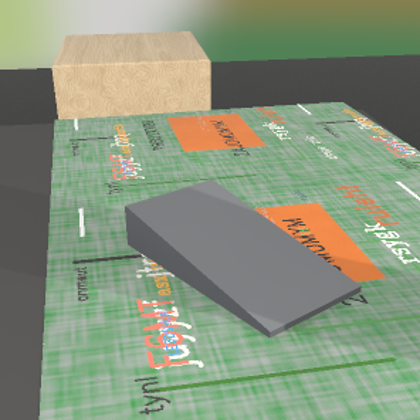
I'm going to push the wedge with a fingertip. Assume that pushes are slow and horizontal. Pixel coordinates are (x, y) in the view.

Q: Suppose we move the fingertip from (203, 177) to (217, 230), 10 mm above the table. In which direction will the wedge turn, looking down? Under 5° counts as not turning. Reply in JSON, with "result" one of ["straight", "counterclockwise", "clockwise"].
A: {"result": "straight"}
